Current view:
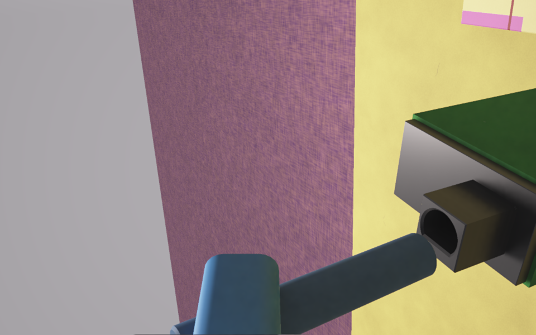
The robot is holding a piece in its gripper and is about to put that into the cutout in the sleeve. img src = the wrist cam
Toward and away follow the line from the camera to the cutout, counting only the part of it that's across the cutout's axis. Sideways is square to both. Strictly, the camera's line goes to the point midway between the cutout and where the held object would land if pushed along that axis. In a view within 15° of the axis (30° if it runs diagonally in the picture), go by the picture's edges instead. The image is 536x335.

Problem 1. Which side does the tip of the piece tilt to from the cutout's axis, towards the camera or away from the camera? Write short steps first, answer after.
If it were straight, the piece would be seen about 54° from end-on
It's seen about 51° from end-on
Its back end leans 54 - 51 = 3° towards the camera, so its tip points away from the camera
Final answer: Away

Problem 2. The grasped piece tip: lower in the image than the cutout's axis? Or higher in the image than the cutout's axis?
Lower

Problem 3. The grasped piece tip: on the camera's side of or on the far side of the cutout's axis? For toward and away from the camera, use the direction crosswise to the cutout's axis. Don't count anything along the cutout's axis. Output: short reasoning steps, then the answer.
Tip at [421, 253], cutout at [438, 233]
Gap along the axis ≈ 12.4 mm
Pushed straight in, it lands at [448, 244]
Its miss has a component of 5.0 px towards the camera
Scale that way ≈ 1.83 px/mm
Offset = 5.0 / 1.83 = 2.7 mm
Final answer: Camera's side
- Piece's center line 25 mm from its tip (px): [364, 277]
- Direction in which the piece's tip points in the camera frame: [0.87, -0.23, 0.44]
